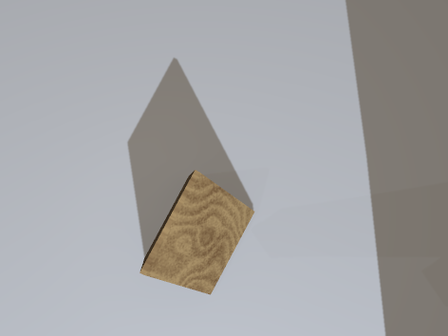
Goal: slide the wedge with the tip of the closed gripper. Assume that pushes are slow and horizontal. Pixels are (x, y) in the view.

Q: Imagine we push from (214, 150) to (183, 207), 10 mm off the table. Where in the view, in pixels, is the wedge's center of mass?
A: (191, 231)

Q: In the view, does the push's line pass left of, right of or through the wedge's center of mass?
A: Left of it

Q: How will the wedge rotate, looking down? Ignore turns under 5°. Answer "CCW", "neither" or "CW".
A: CCW
